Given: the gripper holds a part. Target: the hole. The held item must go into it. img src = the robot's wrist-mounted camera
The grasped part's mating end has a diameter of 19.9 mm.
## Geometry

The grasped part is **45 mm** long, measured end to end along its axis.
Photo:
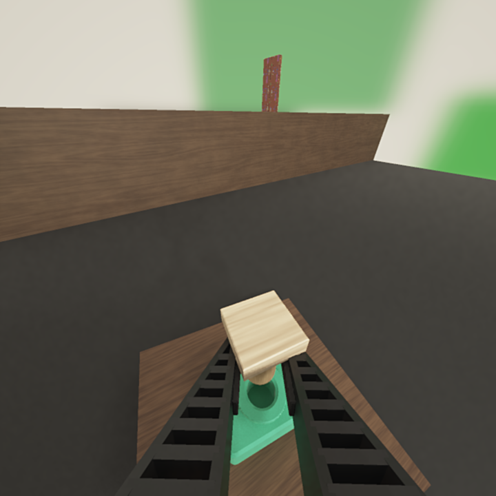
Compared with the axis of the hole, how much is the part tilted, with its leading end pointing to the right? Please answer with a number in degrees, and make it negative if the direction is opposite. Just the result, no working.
1
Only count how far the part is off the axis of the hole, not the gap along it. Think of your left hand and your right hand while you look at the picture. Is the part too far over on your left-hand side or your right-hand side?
It's too far over on the left-hand side.
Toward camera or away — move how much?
1.3 mm toward the camera.
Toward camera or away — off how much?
1.3 mm away from the camera.
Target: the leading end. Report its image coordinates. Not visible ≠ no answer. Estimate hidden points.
[259, 365]
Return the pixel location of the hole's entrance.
[261, 389]
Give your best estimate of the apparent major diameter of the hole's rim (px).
35 px
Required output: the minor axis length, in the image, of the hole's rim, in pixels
29 px
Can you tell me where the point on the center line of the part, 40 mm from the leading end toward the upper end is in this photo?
[261, 328]
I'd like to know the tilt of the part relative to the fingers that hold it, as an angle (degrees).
74°
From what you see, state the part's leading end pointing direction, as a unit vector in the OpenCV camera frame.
[0.01, 0.82, 0.58]
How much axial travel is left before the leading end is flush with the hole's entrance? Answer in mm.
31.6 mm
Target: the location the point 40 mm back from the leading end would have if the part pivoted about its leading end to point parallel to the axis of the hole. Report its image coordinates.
[262, 328]
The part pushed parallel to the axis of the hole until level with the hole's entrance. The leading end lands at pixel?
[257, 386]
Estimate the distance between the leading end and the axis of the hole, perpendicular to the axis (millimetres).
3.2 mm
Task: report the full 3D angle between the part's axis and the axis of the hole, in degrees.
1°
